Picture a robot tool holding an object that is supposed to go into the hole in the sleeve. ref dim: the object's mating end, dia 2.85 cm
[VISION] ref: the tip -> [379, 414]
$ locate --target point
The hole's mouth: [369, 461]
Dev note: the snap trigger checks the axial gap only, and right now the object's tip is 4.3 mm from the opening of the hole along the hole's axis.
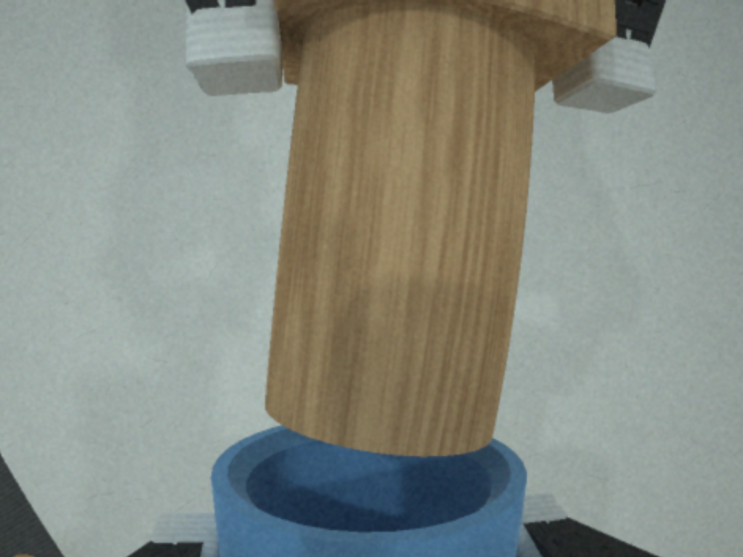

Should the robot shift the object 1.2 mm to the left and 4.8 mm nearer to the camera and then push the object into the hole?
No. Tilt the object's back end 7 degrees to the left, pivoting on its tip. Then make that move, and push it straight in.
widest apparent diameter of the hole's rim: 248 px
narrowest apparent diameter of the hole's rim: 98 px
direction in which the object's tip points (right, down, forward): [-0.10, 0.97, 0.22]
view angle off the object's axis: 75 degrees
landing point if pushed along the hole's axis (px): [379, 447]
